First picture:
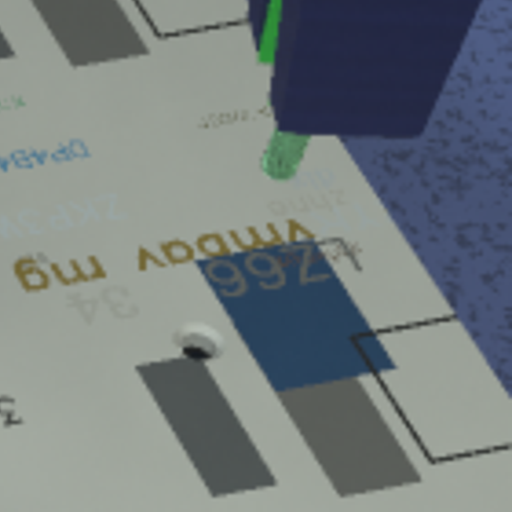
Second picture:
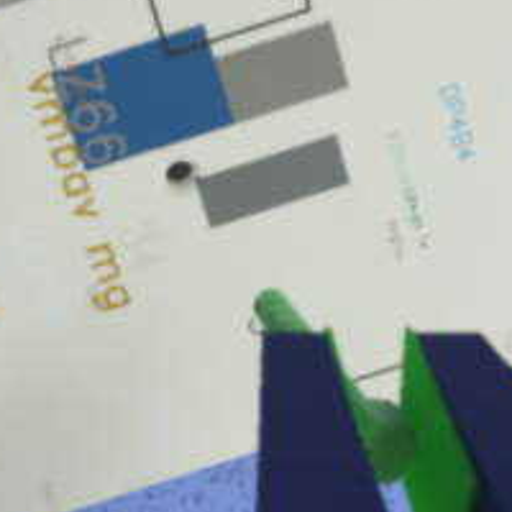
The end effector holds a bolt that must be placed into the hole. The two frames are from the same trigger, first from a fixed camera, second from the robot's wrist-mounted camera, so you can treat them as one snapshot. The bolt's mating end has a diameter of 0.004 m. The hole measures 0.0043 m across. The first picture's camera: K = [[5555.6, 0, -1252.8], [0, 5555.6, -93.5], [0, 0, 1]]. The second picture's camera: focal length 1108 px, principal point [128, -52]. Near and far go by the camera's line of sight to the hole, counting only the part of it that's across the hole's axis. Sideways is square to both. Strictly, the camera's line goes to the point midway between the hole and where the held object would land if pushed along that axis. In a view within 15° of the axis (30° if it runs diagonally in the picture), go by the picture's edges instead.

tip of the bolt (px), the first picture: [278, 167]
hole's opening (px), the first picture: [199, 342]
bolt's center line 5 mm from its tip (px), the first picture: [288, 142]
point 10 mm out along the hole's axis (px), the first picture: [216, 282]
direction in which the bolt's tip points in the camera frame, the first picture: [-0.01, 0.58, 0.81]
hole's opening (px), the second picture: [180, 177]
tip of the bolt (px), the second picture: [268, 303]
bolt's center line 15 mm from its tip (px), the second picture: [332, 385]
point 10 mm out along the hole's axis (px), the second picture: [190, 211]
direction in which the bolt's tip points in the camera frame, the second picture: [-0.29, -0.23, 0.93]
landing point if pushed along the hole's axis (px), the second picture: [217, 165]
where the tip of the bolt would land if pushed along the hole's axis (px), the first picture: [219, 375]
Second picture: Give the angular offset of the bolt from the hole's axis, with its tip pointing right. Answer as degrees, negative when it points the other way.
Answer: -11
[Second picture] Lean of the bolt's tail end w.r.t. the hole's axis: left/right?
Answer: right
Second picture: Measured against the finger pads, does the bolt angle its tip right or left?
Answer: left
